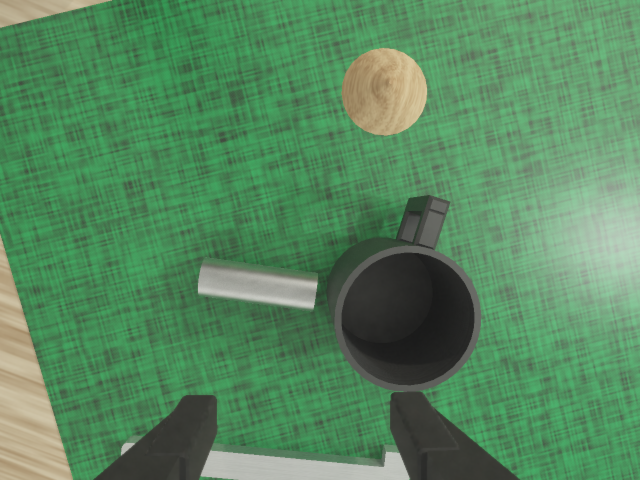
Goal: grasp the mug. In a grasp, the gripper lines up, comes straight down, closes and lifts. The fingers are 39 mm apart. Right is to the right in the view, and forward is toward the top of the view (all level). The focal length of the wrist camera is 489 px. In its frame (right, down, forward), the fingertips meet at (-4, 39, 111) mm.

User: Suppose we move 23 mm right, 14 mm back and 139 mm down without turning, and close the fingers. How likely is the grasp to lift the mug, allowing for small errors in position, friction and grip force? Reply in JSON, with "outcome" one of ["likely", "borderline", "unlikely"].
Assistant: {"outcome": "borderline"}

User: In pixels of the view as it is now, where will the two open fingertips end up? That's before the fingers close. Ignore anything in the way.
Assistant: (309, 328) and (385, 328)

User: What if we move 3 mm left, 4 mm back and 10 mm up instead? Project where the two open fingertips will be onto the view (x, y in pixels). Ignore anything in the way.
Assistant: (192, 455) and (382, 451)

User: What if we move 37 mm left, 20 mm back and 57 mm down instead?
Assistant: (138, 405) and (253, 403)

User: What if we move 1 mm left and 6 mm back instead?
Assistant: (213, 441) and (385, 438)

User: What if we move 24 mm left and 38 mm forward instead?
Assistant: (104, 246) and (282, 245)

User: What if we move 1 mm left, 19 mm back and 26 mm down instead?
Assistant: (230, 444) and (369, 441)

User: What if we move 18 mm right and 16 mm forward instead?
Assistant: (296, 344) and (468, 342)

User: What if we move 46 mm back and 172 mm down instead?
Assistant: (270, 370) and (337, 369)
